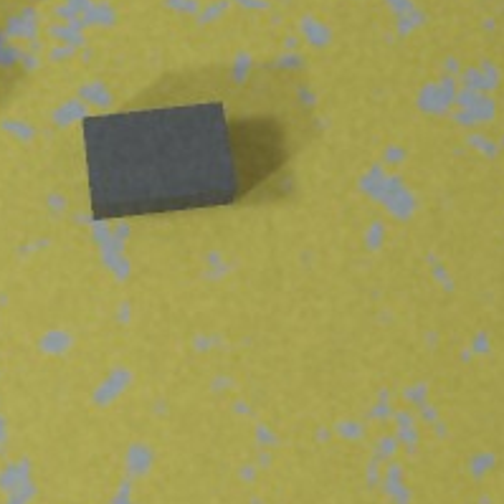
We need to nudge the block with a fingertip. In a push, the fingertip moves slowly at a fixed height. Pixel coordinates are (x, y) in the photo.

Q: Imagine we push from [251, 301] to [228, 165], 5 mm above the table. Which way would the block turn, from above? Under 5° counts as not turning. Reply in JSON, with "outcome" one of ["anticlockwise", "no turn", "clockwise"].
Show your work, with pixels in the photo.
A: In the photo, it goes mostly up.
The center of mass is at [157, 160].
The push's line passes right of the center of mass.
Pushing up, right of the center of mass, turns it counterclockwise.
Answer: {"outcome": "anticlockwise"}
